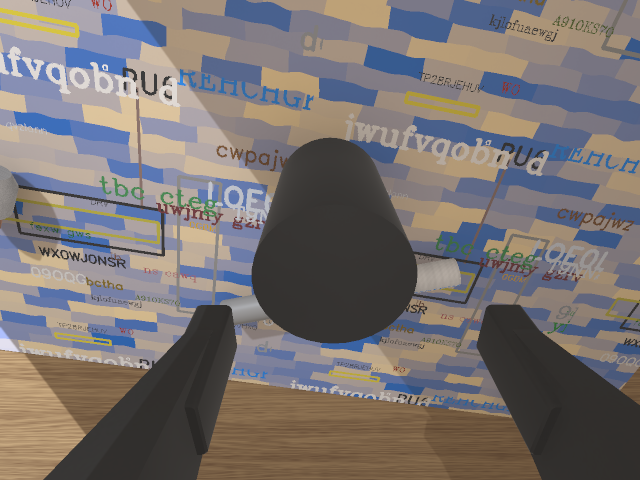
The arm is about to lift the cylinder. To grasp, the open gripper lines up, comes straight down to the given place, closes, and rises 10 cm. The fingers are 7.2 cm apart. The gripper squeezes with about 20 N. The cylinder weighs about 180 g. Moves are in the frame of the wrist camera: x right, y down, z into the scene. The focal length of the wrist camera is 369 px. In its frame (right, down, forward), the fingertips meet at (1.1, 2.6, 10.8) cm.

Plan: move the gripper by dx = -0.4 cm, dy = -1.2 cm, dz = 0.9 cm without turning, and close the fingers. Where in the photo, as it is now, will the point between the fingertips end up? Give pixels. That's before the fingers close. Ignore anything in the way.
(342, 282)

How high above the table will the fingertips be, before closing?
9.0 cm

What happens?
The fingers miss it, and close on air.

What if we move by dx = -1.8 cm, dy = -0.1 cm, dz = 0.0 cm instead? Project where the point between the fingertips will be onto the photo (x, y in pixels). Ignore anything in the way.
(294, 321)

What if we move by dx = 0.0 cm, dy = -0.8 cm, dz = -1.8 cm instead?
(364, 312)

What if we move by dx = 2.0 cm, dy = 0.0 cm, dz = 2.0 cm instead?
(407, 313)

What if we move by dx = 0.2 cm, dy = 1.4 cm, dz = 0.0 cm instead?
(364, 375)

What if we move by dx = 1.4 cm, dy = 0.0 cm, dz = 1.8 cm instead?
(394, 314)

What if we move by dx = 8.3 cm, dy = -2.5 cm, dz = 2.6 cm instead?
(577, 242)

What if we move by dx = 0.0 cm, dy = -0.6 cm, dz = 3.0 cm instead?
(349, 291)

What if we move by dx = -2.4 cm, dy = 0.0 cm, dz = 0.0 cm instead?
(276, 326)
